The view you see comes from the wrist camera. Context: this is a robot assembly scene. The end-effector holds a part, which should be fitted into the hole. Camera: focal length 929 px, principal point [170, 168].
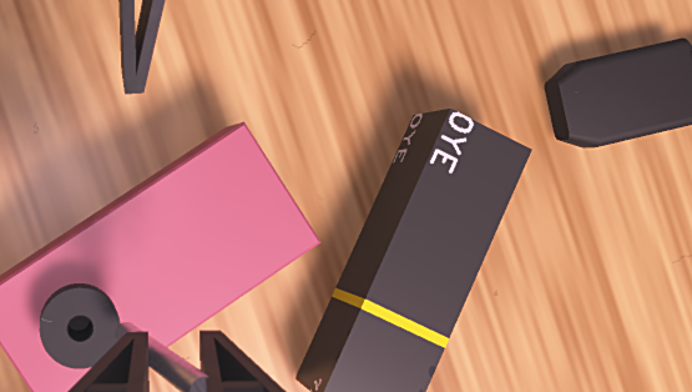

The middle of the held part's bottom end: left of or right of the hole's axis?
right

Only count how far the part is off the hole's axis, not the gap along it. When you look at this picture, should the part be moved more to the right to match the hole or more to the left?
left

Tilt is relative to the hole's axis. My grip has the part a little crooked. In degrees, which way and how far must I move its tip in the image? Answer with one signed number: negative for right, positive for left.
-8°

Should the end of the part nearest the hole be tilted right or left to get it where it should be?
right
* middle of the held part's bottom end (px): [125, 332]
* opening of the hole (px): [80, 328]
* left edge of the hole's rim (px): [67, 328]
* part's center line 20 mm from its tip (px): [152, 352]
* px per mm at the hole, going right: 5.4
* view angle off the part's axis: 15 deg
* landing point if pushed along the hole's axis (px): [123, 327]
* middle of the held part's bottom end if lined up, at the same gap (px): [81, 334]
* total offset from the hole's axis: 8.0 mm
